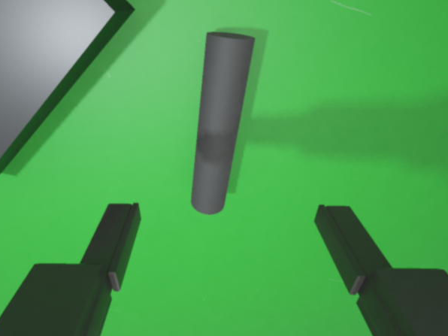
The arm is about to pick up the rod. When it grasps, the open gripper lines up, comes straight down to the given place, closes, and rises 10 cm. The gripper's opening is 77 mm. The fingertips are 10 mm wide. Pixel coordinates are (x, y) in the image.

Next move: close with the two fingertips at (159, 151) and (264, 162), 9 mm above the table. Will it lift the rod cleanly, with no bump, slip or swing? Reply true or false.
true
